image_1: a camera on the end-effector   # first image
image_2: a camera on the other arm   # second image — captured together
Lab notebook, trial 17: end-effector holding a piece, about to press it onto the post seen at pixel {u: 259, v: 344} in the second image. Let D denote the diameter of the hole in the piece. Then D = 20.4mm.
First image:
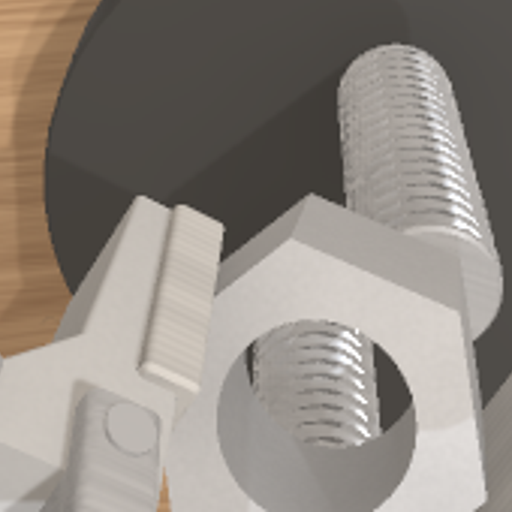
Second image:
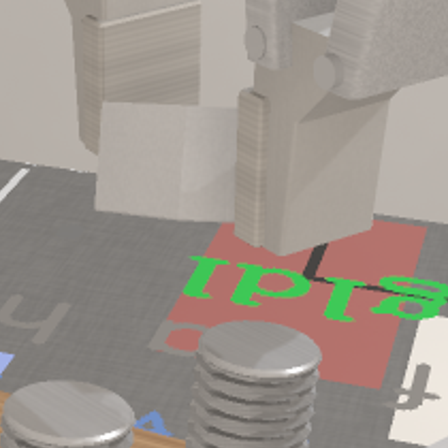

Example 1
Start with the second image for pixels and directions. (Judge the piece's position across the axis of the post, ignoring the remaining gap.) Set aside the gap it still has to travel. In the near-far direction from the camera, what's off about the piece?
It's too far from the camera.

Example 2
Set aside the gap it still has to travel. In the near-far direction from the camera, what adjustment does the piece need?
Move it nearer the camera.

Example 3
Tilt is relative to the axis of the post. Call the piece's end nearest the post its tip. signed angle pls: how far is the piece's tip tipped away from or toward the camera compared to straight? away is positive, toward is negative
-18°

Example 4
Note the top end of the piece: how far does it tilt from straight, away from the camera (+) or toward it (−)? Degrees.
18°

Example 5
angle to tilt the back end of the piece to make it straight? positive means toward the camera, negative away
+18°

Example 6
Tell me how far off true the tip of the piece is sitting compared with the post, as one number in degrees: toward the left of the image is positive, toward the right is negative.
-2°

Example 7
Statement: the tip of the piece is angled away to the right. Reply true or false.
true

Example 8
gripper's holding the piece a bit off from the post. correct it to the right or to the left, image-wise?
to the right

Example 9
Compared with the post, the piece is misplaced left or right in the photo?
Left

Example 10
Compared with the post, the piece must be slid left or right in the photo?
Right
